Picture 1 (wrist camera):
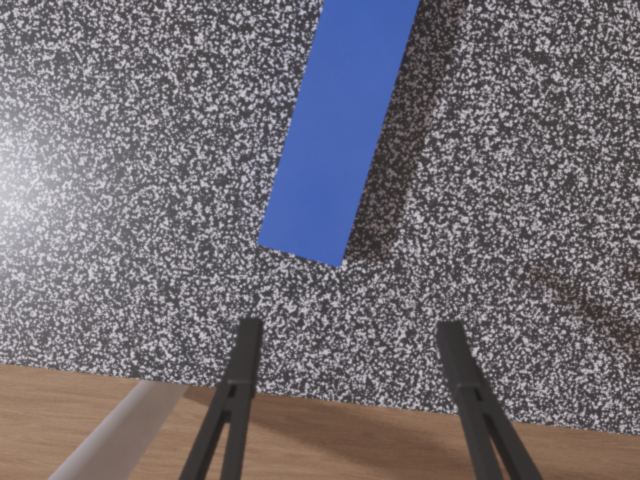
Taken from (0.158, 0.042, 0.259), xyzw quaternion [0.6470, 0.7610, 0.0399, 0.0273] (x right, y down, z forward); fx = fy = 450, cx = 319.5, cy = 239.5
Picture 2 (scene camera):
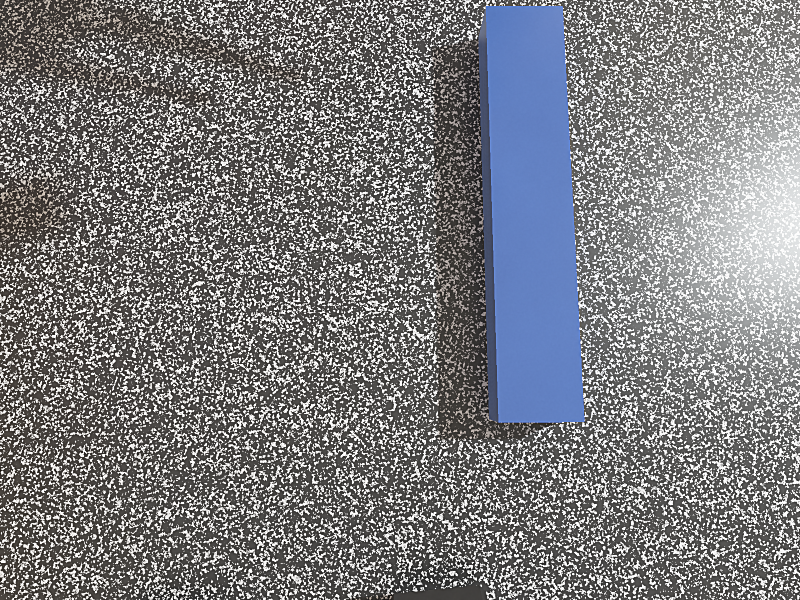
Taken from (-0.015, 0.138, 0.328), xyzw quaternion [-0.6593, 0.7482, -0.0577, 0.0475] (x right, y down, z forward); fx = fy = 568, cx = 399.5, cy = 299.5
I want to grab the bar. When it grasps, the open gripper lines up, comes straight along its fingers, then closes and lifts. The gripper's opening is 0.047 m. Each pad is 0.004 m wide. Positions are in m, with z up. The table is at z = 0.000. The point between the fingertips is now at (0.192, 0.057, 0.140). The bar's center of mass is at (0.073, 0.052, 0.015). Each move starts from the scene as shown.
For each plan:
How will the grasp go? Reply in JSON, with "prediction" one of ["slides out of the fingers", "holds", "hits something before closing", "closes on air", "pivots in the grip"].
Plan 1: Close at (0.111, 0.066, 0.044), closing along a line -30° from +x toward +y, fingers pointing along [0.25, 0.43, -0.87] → {"prediction": "closes on air"}
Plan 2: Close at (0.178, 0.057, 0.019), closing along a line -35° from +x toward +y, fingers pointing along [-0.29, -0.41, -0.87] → {"prediction": "slides out of the fingers"}
